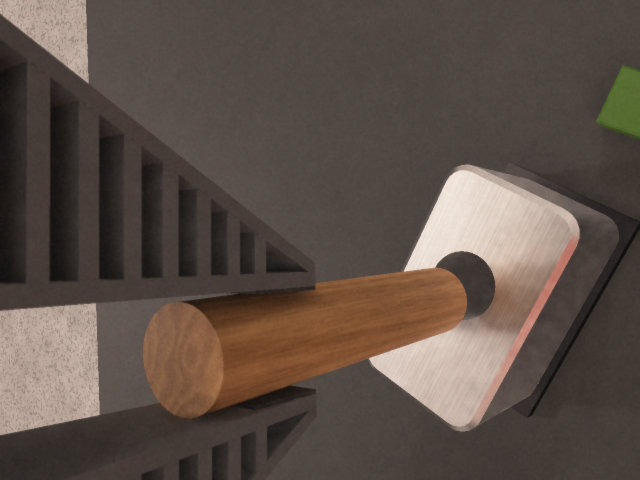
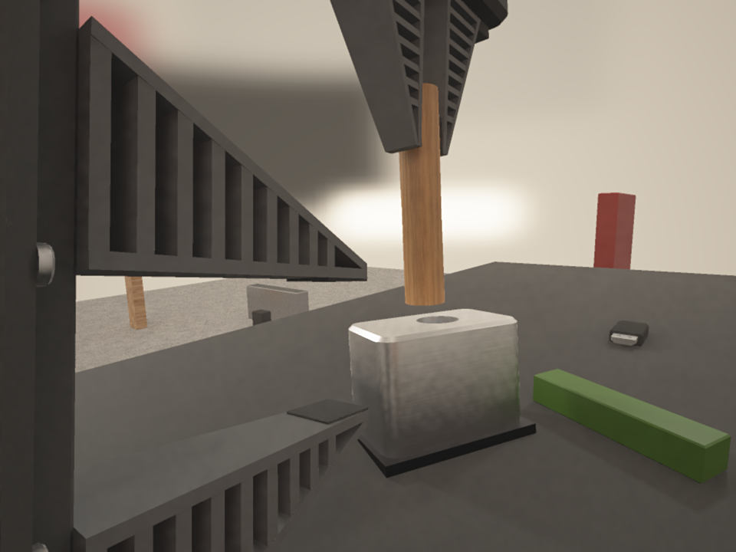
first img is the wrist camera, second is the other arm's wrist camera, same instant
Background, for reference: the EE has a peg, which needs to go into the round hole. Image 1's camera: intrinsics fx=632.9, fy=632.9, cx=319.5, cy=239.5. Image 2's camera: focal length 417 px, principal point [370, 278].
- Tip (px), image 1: [435, 300]
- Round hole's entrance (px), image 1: [462, 285]
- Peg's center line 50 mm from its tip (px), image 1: [323, 326]
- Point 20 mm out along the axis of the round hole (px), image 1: [426, 289]
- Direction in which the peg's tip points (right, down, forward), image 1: [0.57, -0.02, 0.82]
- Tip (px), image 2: [424, 302]
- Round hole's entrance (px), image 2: [437, 319]
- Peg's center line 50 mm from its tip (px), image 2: [420, 181]
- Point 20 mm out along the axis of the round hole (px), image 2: [435, 272]
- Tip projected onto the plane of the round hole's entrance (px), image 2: [425, 320]
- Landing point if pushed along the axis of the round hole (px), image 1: [449, 298]

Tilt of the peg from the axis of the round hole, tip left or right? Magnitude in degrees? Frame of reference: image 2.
Left, 0.6°

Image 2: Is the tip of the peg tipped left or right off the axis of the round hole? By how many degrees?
Left, 0.6°

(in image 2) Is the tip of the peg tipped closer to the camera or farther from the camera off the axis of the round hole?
Farther

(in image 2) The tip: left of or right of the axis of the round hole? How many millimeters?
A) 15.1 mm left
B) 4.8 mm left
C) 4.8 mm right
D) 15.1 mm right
B

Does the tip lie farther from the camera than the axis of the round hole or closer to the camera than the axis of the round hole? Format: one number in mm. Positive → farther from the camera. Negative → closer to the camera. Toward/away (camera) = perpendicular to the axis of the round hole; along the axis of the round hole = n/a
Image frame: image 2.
-1.2

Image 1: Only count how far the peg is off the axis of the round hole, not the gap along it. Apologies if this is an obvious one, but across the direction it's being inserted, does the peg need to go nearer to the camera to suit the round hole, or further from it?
nearer

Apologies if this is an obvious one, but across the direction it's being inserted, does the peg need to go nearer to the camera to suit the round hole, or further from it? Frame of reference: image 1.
nearer
